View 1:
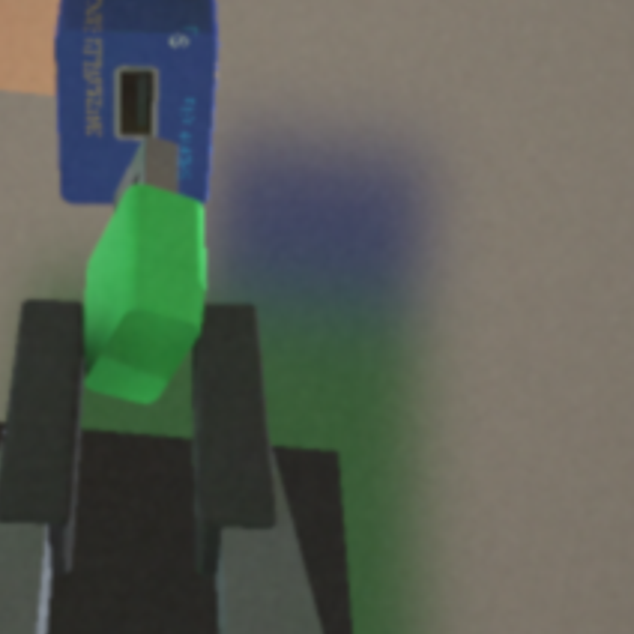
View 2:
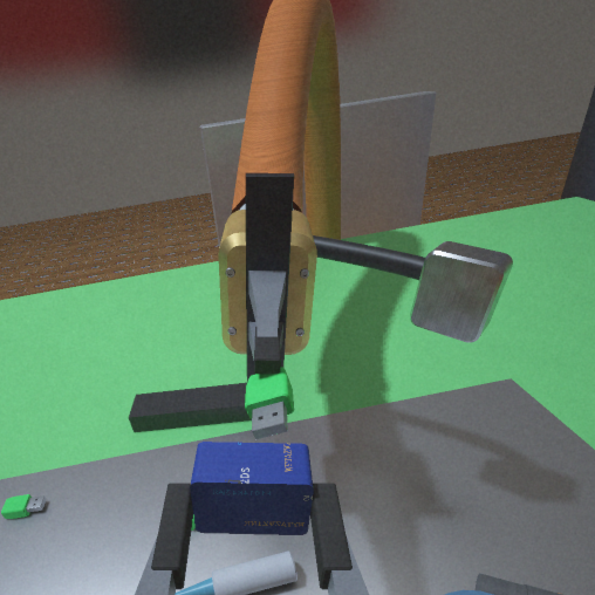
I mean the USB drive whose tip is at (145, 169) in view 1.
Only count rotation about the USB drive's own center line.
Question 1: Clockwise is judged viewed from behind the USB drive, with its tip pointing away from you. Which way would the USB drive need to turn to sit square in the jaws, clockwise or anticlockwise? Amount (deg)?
anticlockwise, 21 degrees

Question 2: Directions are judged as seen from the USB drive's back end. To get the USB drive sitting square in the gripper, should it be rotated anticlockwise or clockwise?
anticlockwise

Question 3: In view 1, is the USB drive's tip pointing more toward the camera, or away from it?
away

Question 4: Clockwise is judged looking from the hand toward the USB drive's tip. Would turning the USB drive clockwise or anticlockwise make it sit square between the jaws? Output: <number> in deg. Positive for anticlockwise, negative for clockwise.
+21
